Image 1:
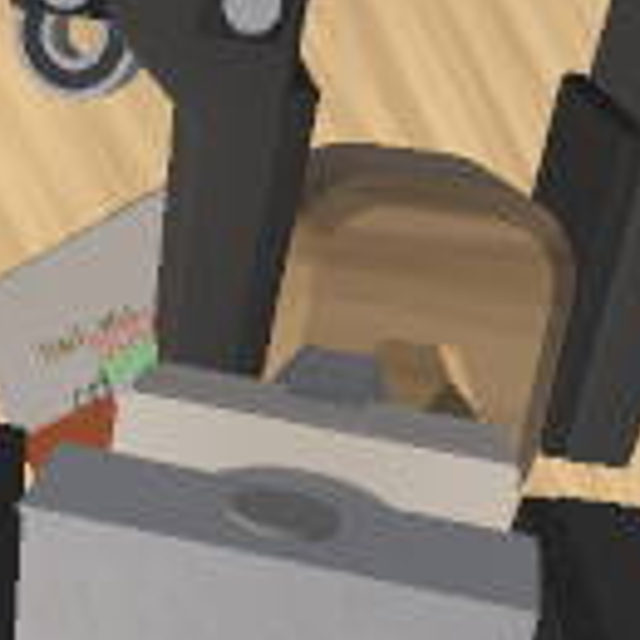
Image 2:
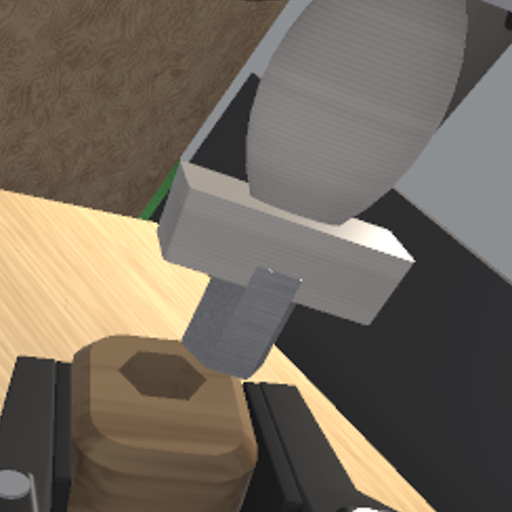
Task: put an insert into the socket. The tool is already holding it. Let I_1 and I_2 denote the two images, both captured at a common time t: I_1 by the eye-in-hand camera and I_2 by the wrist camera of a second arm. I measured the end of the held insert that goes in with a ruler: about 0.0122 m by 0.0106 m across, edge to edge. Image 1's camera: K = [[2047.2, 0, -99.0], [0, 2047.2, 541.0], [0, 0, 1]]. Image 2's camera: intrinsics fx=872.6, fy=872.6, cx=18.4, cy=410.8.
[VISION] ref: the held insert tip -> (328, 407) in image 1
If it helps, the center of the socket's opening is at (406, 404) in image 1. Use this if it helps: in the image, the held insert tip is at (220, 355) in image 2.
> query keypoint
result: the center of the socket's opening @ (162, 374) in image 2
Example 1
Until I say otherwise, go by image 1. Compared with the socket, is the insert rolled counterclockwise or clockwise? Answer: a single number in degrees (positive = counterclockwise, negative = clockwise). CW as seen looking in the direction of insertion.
0

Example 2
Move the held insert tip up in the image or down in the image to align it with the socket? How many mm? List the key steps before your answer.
Tip at (328, 407), socket at (406, 404)
Gap along the axis ≈ 4.1 mm
Pushed straight in, it lands at (321, 395)
Its miss has a component of 7.8 px up in the image
Scale that way ≈ 11.23 px/mm
Offset = 7.8 / 11.23 = 0.7 mm
So: 0.7 mm down

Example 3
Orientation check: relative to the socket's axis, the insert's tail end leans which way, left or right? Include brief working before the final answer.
Tip at (328, 407)
30 mm back along its center line: (292, 532)
If it were straight, that would be at (388, 515)
The difference has a component of 92.5 px left
At about 14.16 px/mm, that's 92.5 / 14.16 = 6.5 mm
Its tail end leans asin(6.5 / 30) = 13° that way, so its tip points right
So: left

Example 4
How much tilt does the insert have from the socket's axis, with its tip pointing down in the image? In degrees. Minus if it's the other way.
-3

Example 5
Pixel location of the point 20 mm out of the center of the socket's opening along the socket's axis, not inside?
(452, 470)

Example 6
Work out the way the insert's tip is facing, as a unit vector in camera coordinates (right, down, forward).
[0.27, -0.36, 0.89]

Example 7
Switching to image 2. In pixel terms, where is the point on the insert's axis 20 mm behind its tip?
(287, 224)

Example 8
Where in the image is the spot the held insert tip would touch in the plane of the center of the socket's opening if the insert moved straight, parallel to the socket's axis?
(213, 379)
